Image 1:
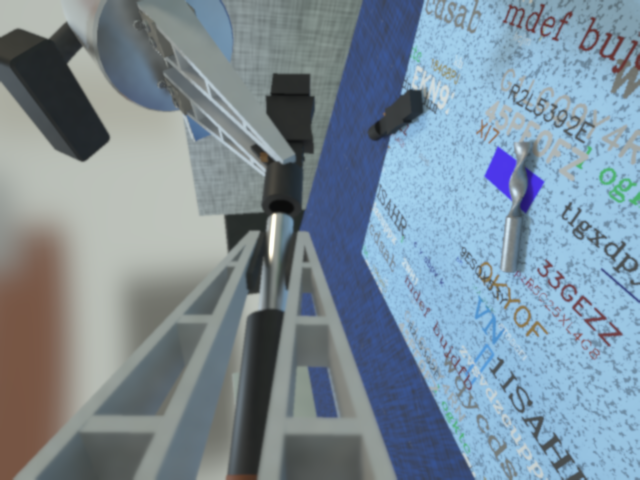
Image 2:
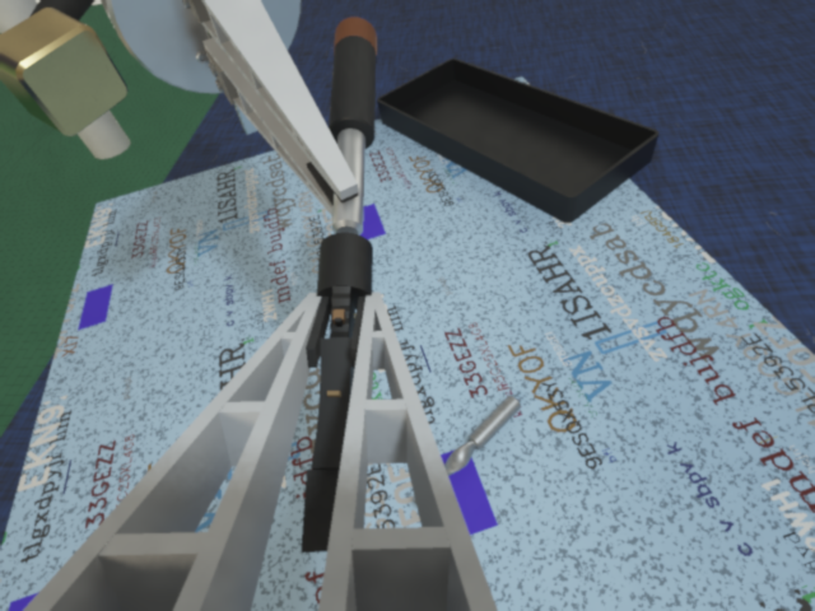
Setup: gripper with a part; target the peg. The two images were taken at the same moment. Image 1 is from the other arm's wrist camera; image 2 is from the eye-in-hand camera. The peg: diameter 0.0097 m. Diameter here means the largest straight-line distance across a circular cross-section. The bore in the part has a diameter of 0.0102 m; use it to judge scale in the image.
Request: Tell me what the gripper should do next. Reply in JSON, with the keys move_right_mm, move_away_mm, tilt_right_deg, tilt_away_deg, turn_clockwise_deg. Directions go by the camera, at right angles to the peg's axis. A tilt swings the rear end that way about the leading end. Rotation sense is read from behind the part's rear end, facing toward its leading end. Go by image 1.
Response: {"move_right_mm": 0.0, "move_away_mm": 0.0, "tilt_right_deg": 0, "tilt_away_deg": 0, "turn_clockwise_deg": 0}
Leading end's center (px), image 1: (281, 207)
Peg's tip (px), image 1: (280, 218)
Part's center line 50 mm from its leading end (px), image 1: (288, 124)
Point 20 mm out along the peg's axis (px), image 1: (283, 179)
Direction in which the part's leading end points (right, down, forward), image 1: [-0.01, 0.83, -0.55]
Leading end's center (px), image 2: (346, 247)
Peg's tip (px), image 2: (347, 232)
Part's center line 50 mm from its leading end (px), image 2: (339, 409)
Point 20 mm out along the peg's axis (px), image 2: (344, 289)
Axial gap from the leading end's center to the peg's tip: 5.3 mm
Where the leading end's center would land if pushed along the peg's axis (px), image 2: (347, 232)
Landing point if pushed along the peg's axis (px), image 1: (280, 218)

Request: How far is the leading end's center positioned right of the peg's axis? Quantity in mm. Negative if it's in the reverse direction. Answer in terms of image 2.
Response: 0.0
